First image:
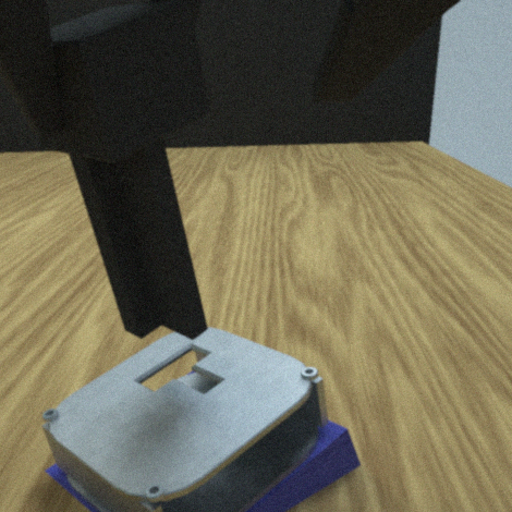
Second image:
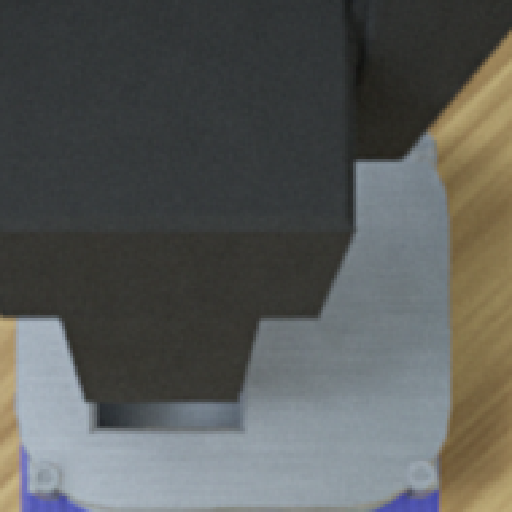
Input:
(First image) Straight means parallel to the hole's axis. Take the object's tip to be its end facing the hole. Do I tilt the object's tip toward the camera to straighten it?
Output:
Yes.
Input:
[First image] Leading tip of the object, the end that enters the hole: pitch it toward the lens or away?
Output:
Toward the lens
